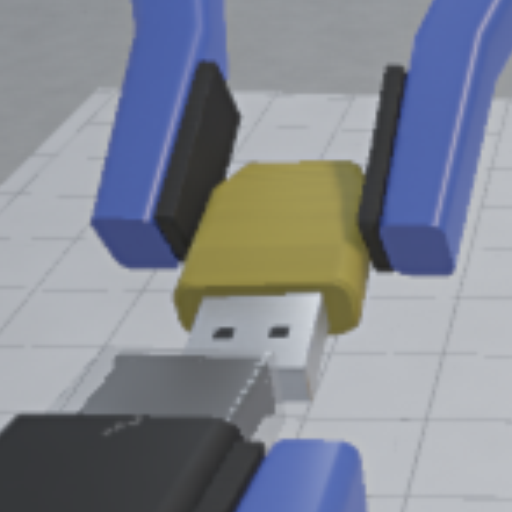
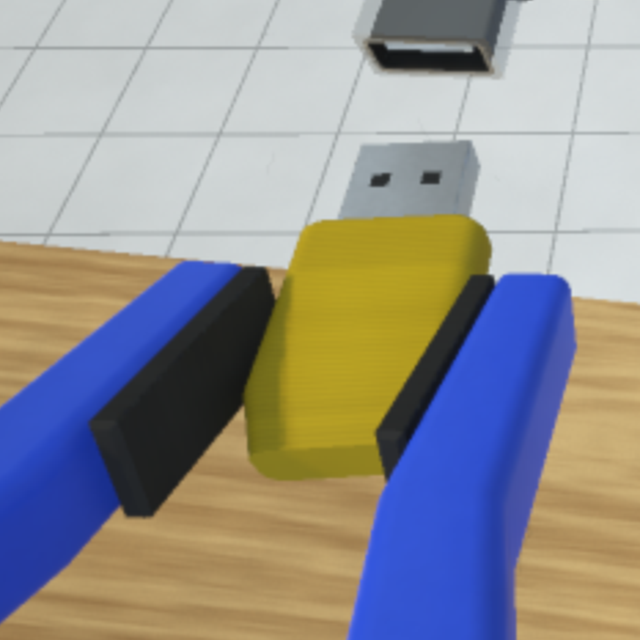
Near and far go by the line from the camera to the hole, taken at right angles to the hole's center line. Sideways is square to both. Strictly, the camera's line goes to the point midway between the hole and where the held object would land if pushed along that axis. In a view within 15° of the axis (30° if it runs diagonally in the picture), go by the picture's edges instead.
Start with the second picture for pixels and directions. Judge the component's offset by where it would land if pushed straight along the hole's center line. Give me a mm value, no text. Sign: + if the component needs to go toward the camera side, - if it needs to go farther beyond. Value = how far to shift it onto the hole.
5.4
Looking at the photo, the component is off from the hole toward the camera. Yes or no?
No
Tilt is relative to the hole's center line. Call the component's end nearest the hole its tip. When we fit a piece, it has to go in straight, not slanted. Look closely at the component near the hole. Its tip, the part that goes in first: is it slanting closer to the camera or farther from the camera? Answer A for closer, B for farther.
B
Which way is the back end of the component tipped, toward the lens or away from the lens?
Toward the lens
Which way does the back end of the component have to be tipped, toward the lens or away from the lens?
Away from the lens
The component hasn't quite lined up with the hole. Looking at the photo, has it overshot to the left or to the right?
It has overshot to the right.
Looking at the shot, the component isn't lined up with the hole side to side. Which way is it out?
Right
